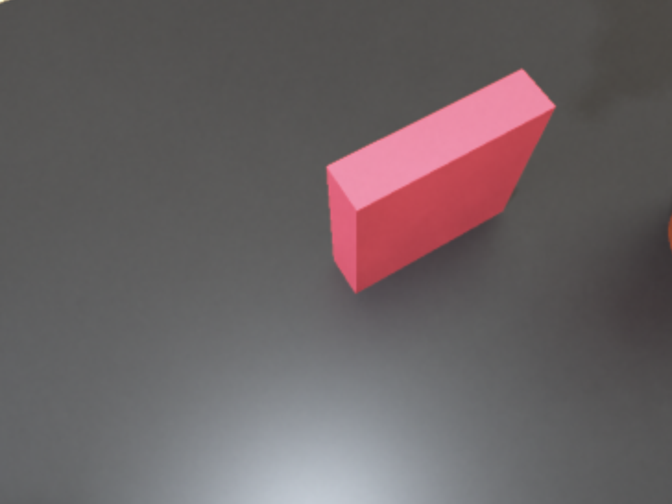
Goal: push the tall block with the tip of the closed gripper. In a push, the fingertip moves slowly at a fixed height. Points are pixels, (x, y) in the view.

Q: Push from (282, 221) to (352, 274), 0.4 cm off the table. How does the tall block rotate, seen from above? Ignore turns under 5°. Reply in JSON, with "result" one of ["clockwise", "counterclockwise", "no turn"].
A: {"result": "counterclockwise"}
